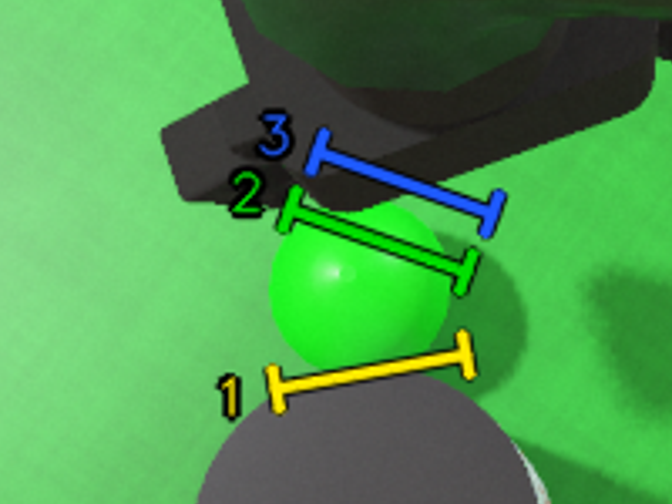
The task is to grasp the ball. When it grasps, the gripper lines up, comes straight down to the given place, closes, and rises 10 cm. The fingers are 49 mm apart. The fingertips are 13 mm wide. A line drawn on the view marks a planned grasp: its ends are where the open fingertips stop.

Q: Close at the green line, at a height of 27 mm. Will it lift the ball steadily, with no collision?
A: Yes
